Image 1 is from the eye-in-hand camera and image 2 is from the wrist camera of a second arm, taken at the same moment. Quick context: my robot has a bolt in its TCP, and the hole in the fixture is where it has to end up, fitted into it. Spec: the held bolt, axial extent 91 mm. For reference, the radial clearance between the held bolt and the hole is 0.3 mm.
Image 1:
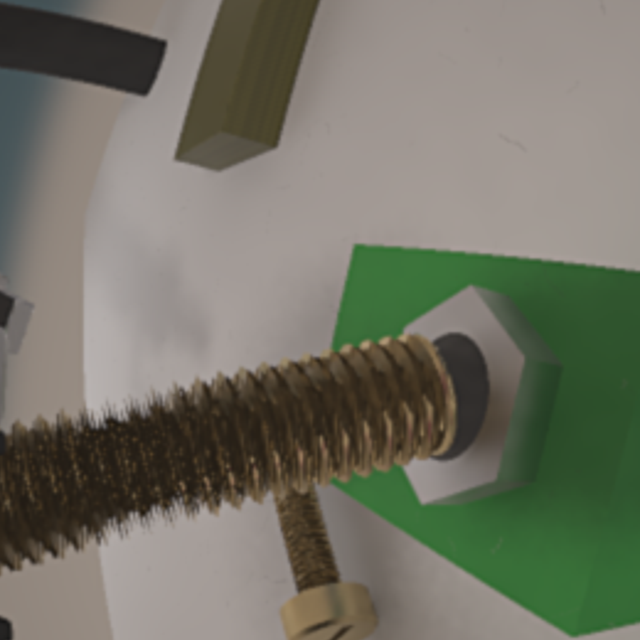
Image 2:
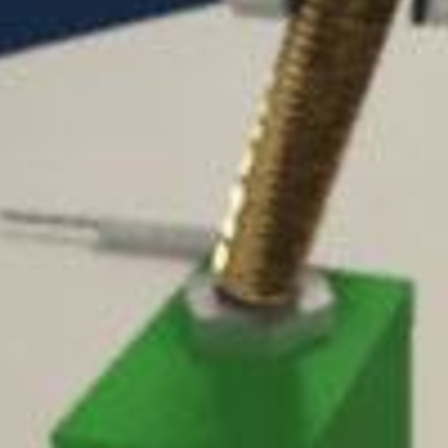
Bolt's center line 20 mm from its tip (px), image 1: (274, 429)
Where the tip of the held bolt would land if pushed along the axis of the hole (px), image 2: (257, 289)
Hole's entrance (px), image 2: (257, 289)
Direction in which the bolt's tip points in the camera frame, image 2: [-0.31, 0.65, 0.69]
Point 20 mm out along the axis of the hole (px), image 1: (305, 376)
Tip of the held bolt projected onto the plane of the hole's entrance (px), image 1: (445, 396)
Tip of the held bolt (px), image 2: (257, 275)
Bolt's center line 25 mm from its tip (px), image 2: (292, 167)
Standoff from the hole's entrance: 2.8 mm
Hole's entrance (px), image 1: (445, 396)
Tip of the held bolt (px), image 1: (428, 393)

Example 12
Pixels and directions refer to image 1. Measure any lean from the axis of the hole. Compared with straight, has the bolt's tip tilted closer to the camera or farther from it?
Closer to the camera.

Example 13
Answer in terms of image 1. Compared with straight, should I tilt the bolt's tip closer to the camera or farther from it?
Farther from the camera.
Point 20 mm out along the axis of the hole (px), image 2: (253, 188)

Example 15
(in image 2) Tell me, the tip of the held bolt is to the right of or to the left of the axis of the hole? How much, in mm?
0.0 mm
